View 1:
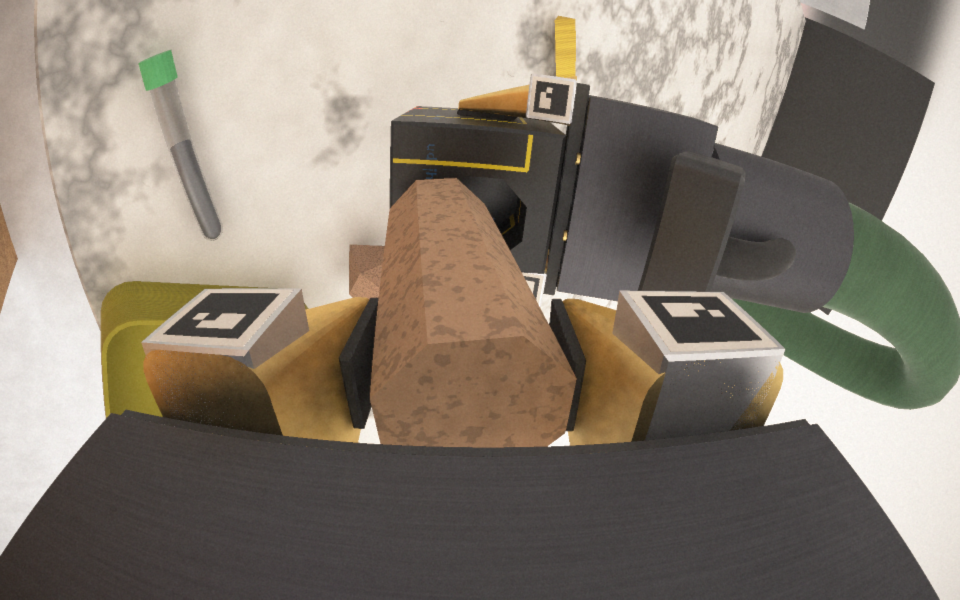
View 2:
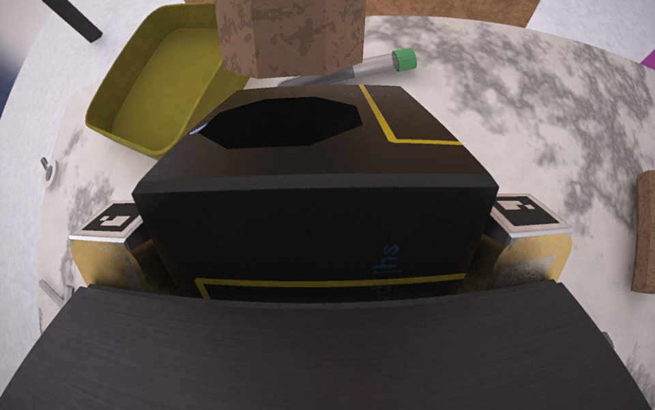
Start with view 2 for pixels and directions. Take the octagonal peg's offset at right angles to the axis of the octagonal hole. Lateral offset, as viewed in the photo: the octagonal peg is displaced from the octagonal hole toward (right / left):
Right

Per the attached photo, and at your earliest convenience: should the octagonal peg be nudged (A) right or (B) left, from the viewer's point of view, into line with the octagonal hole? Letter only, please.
B

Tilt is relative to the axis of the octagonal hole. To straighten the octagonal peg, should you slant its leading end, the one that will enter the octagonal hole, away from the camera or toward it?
toward

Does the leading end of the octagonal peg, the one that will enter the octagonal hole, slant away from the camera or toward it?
away

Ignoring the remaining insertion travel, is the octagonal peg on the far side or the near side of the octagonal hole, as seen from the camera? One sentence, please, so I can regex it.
It is on the far side.
